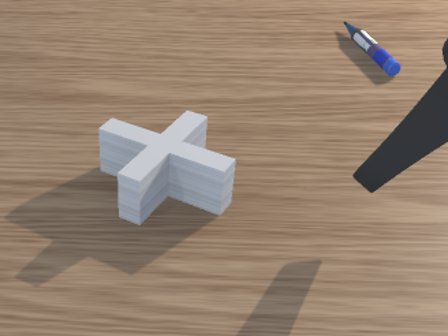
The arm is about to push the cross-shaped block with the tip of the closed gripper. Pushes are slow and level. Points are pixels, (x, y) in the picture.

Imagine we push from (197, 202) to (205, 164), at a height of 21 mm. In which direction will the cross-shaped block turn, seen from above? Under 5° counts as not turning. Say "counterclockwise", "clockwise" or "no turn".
counterclockwise
